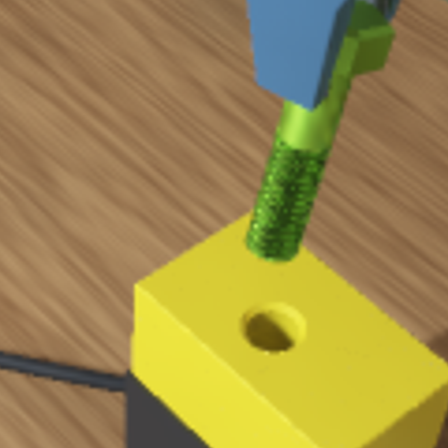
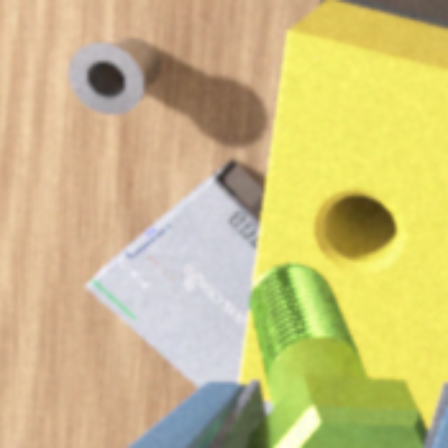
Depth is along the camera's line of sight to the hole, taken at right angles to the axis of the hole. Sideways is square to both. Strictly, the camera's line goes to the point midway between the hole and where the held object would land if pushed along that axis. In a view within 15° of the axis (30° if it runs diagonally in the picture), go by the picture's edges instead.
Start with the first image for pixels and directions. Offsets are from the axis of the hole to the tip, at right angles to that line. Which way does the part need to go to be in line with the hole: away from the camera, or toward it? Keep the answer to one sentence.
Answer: It needs to go away from the camera.
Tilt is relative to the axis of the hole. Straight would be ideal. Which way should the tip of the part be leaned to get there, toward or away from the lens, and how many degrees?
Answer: Away from the lens, 17°
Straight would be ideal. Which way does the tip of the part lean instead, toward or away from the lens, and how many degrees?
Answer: Toward the lens, 17°
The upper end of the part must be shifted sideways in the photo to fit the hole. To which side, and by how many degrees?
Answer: Left, 8°
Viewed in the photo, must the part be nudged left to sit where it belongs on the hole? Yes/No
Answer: No
